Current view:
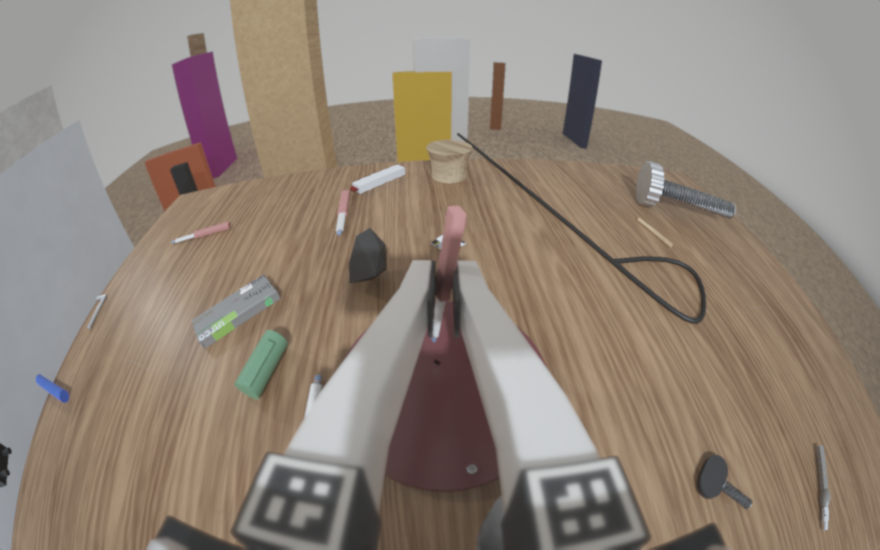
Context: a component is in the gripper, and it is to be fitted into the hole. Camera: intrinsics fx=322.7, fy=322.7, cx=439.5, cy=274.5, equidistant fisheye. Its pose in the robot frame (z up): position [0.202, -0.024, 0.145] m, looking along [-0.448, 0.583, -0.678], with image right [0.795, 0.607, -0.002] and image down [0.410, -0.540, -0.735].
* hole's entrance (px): (437, 362)
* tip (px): (433, 339)
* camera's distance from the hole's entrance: 16.4 cm
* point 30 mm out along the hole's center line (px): (436, 325)
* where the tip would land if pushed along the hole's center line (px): (433, 349)
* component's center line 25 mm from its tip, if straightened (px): (432, 306)
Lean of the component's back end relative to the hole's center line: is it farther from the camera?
yes
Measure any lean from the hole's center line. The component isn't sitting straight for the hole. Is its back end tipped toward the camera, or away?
Away
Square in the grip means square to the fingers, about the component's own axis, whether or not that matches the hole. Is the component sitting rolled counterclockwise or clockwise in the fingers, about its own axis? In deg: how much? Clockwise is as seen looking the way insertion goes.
Hard to tell from this view: somewhere between 13° clockwise and 27° counterclockwise. I'd look again from closer, or from another side.
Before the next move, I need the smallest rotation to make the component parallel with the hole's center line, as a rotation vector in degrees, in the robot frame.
[7, -4, 0]
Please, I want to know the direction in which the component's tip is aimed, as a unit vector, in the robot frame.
[-0.07, -0.12, -0.99]
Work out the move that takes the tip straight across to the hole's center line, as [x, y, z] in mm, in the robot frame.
[6.0, -5.0, 0.0]
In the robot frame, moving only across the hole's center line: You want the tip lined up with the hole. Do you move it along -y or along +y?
-y
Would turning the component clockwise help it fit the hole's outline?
No.
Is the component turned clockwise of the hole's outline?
Yes.
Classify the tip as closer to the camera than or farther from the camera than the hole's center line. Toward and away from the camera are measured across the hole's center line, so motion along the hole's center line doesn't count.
farther
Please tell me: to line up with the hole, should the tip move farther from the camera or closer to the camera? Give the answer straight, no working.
closer
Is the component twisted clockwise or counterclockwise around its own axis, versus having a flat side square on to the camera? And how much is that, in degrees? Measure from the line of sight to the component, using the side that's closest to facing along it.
Can't tell exactly from this view: probably between 4° counterclockwise and 44° counterclockwise. I'd look again from closer, or from another side.
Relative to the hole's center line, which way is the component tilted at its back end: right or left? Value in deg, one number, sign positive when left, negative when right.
-8
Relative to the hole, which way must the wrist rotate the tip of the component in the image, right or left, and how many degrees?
Right, 8 degrees
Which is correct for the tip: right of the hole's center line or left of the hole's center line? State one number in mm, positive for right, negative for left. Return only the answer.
-1
